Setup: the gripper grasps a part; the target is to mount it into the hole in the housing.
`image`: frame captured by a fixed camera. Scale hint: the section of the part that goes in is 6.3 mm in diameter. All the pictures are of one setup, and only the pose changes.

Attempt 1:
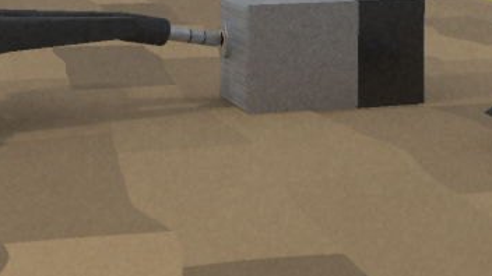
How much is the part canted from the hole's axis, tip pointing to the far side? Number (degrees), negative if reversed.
23
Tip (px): x=218, y=40

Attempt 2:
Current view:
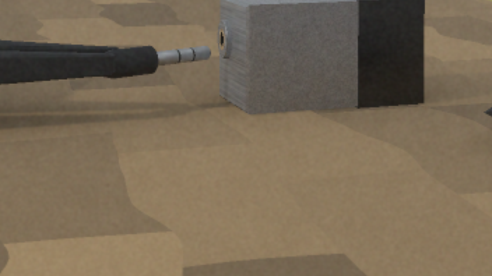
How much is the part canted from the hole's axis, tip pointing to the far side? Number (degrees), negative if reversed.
22
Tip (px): x=208, y=52

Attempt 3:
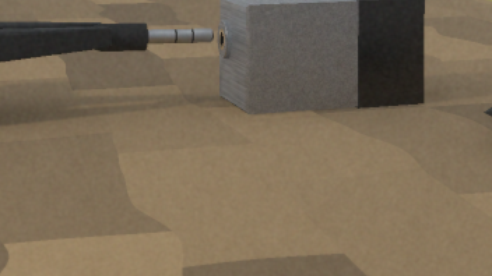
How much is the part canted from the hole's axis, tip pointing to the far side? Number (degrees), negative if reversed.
1
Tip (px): x=212, y=35
